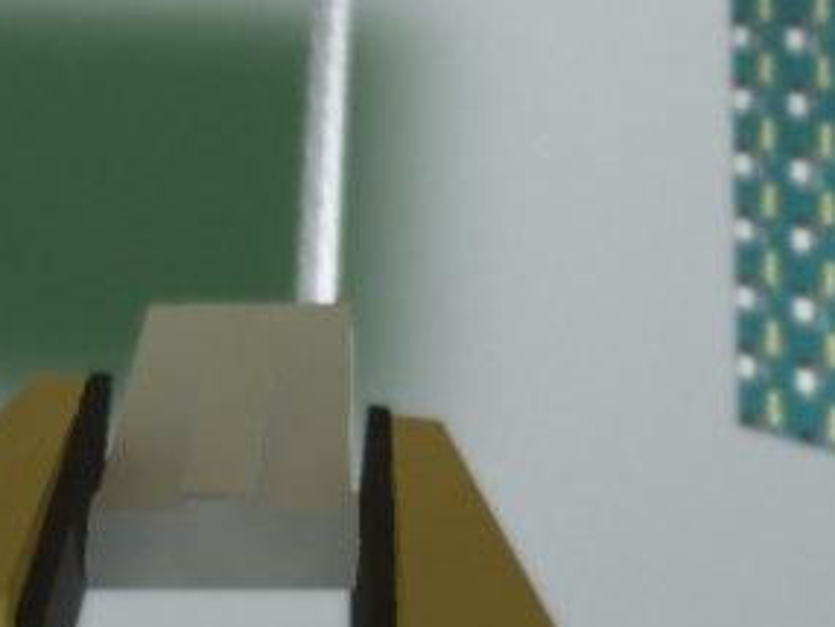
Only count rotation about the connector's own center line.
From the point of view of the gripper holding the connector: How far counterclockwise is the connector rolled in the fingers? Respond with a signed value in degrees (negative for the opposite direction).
8
